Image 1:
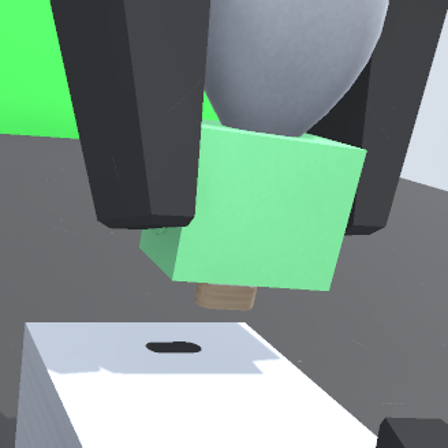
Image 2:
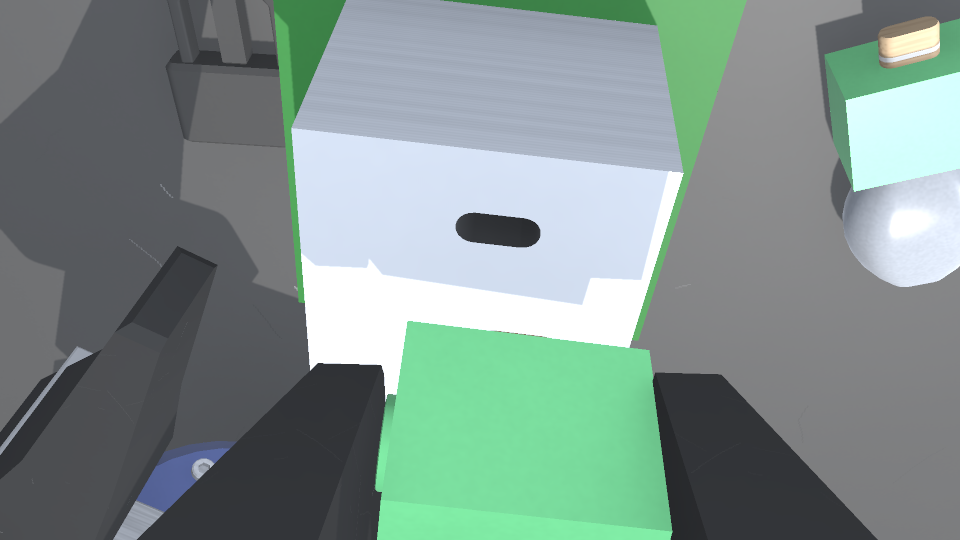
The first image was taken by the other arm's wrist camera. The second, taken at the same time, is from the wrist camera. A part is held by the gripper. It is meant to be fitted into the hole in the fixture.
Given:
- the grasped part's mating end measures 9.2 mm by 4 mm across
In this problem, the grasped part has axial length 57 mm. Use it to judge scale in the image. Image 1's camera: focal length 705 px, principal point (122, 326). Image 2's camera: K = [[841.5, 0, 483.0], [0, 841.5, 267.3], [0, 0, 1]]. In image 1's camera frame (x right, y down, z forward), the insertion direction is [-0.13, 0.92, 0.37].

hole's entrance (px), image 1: (173, 347)
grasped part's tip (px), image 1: (223, 305)
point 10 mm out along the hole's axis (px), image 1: (183, 289)
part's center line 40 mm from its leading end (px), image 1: (285, 15)
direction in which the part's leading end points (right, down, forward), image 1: [-0.15, 0.92, 0.35]
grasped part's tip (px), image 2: (517, 345)
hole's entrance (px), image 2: (498, 230)
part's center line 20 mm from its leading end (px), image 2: (515, 508)
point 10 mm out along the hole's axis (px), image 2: (492, 293)
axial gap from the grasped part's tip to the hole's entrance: 10.2 mm
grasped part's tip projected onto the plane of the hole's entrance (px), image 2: (520, 280)
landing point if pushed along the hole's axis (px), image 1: (211, 366)

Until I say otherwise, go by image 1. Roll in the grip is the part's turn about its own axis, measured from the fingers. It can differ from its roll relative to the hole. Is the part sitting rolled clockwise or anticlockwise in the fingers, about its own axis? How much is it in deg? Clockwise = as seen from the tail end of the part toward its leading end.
clockwise, 8°

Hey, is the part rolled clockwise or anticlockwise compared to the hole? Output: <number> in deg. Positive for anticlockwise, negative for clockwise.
-3

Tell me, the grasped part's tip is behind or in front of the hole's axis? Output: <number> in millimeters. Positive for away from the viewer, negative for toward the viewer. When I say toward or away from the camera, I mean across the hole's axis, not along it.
-4.9

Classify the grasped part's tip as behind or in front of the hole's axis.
in front

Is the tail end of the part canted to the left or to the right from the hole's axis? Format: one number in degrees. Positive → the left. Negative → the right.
-1

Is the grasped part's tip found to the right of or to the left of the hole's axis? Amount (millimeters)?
right, 6.3 mm

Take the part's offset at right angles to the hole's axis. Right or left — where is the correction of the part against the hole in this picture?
Left

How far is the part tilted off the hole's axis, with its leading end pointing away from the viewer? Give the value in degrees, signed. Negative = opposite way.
-1

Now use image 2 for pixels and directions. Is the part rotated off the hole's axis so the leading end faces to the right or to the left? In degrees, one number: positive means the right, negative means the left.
-2

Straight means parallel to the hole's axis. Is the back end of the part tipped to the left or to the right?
right
